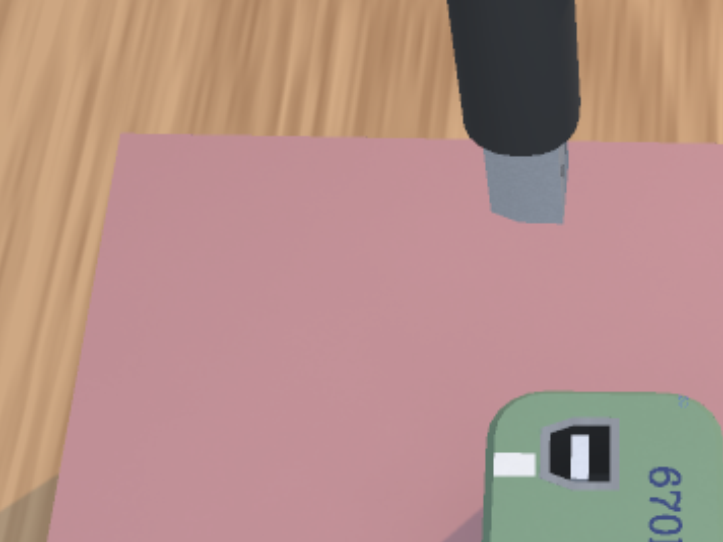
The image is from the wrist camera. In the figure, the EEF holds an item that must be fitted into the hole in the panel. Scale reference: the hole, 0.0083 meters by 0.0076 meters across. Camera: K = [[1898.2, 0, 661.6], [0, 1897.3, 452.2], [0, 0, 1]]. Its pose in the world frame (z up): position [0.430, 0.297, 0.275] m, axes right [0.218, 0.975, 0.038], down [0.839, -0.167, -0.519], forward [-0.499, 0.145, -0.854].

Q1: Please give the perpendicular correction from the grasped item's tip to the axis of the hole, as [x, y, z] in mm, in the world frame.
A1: [-1.1, 5.4, 0.0]

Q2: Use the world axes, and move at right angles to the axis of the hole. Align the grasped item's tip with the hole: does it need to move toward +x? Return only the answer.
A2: no

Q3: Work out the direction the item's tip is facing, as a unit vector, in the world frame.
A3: [0.00, 0.04, -1.00]

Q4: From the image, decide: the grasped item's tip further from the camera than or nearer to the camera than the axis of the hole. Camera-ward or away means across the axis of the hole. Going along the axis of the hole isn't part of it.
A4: nearer

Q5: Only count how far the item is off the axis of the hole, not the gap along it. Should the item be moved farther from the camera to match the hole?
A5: Yes

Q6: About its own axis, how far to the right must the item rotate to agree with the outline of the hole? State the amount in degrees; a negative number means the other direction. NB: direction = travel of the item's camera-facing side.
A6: 3

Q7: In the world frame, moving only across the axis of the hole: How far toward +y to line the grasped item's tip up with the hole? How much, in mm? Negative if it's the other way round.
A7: 5.4

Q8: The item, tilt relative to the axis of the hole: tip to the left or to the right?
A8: right
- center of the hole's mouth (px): (579, 453)
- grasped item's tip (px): (529, 192)
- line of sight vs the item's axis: 39°
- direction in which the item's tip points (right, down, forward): [0.00, 0.51, 0.86]
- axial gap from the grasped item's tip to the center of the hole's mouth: 54.1 mm
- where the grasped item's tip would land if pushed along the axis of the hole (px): (539, 468)
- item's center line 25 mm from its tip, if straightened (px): (524, 14)
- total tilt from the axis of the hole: 2°
